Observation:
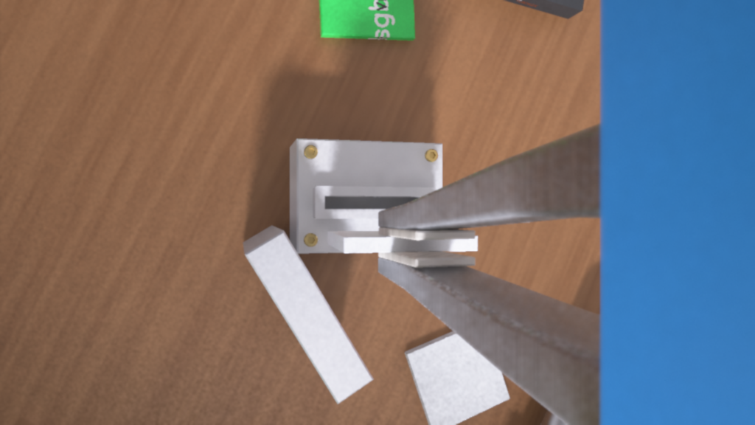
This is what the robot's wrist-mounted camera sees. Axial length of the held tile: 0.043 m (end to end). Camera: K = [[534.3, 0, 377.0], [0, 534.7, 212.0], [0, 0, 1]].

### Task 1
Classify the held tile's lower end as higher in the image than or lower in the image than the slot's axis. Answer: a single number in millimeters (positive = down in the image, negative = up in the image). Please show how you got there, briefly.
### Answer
Leading end at (382, 236), slot at (377, 202)
Gap along the axis ≈ 12.2 mm
Pushed straight in, it lands at (375, 235)
Its miss has a component of 32.9 px down in the image
Scale that way ≈ 2.43 px/mm
Offset = 32.9 / 2.43 = 13.5 mm
So: 13.5
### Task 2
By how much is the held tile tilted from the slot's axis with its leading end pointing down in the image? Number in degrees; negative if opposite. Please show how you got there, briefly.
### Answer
Leading end at (382, 236)
30 mm back along its center line: (402, 241)
If it were straight, that would be at (406, 241)
The difference has a component of 0.5 px down in the image
At about 2.99 px/mm, that's 0.5 / 2.99 = 0.2 mm
Its tail end leans asin(0.2 / 30) = 0° that way
So: 0
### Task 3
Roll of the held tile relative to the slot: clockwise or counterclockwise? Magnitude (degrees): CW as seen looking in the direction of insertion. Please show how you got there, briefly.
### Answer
Across its leading end, its midline runs from (382, 243) to (382, 230)
Matched to the slot, that would run from (382, 243) to (382, 230)
So it's rolled about 0°
So: 0°
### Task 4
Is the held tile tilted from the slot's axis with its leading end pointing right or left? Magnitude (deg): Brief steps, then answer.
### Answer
Leading end at (382, 236)
30 mm back along its center line: (402, 241)
If it were straight, that would be at (406, 241)
The difference has a component of 3.6 px left
At about 2.85 px/mm, that's 3.6 / 2.85 = 1.3 mm
Its tail end leans asin(1.3 / 30) = 2° that way, so its leading end points right
So: Right, 2°
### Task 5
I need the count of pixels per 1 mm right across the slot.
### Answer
2.3
